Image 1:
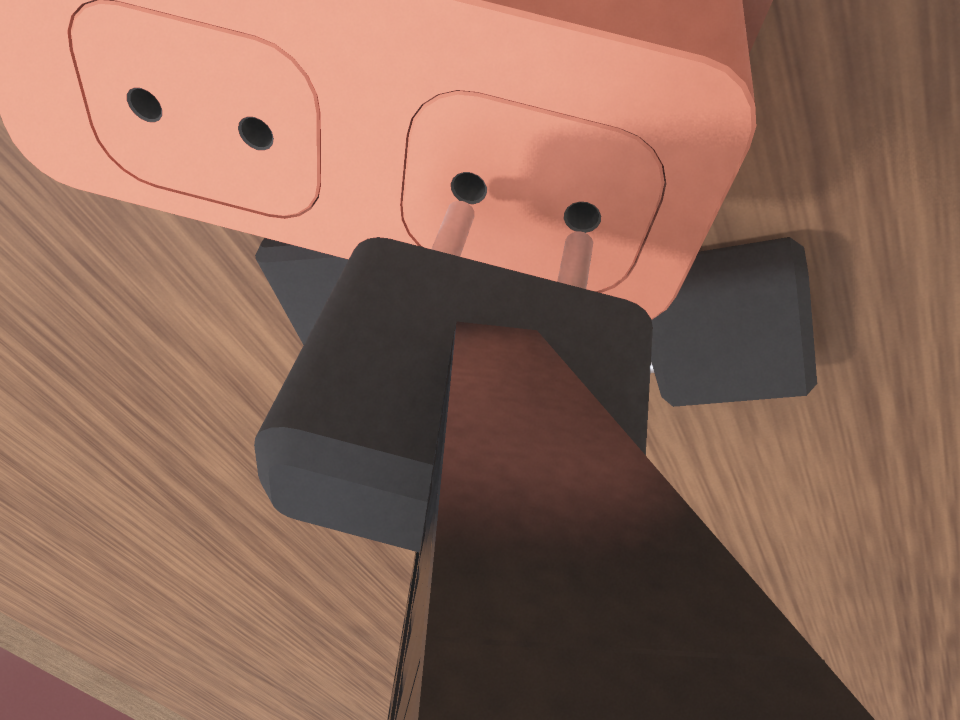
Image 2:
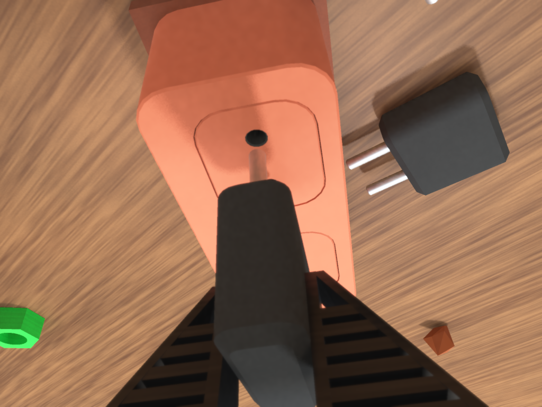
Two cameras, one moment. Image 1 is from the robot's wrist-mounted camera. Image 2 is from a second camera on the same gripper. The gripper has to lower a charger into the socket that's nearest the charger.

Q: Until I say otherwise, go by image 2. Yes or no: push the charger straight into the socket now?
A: Yes. It's lined up and straight, so push it straight in.
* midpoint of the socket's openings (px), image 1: (525, 202)
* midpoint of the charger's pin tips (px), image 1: (520, 225)
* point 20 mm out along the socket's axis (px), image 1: (503, 281)
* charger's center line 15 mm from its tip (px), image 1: (503, 287)
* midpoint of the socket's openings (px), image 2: (263, 163)
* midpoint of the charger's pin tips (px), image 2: (264, 179)
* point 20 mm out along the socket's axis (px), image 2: (267, 219)
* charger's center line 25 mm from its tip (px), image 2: (269, 256)
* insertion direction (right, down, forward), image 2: [-0.05, -0.76, 0.65]
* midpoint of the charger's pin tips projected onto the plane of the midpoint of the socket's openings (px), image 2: (263, 162)
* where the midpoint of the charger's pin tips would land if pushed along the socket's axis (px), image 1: (526, 203)
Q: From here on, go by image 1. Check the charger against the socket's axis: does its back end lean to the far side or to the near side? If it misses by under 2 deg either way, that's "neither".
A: neither
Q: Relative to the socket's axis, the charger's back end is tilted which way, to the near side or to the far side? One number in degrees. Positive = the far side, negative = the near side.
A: 0.0
